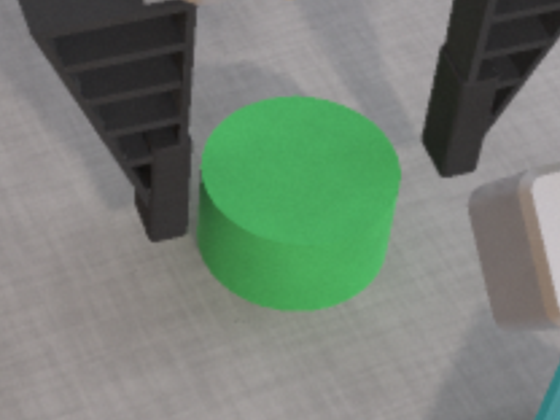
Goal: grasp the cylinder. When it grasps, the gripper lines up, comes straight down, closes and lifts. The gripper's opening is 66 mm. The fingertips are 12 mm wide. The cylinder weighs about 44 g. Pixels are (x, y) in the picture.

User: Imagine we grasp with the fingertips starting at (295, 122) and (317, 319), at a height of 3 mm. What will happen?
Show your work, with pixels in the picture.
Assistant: Way in: clear.
The fingers overlap it by 23 mm from their tips.
Width at the pads: 48 mm
Once gripped, the pads press on it head-on.
Weight: about 44 g
Center of mass: (296, 202), 4 mm horizontally from the middle of where it's gripped
The pads can hold that.
Answer: It's held firmly, and lifts cleanly.
